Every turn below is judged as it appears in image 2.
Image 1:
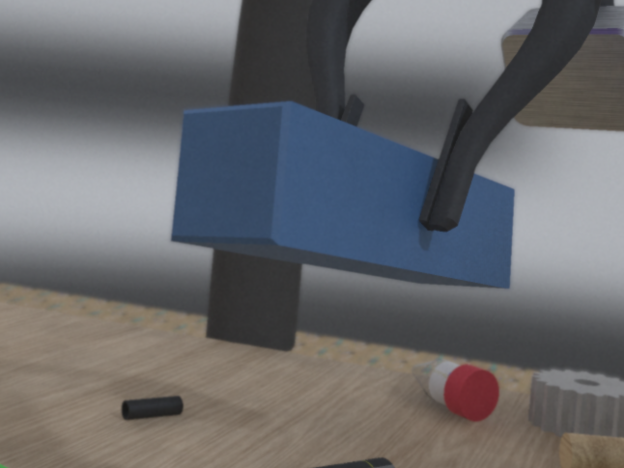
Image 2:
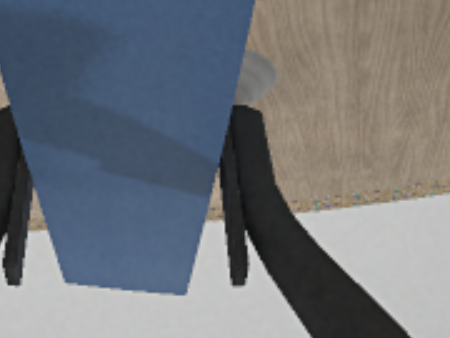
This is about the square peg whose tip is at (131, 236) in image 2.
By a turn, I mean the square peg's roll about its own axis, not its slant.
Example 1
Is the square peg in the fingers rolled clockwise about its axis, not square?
yes
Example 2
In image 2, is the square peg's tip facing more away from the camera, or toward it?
away
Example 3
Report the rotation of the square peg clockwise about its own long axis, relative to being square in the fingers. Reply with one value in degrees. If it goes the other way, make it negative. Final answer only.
6
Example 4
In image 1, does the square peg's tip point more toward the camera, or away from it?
toward
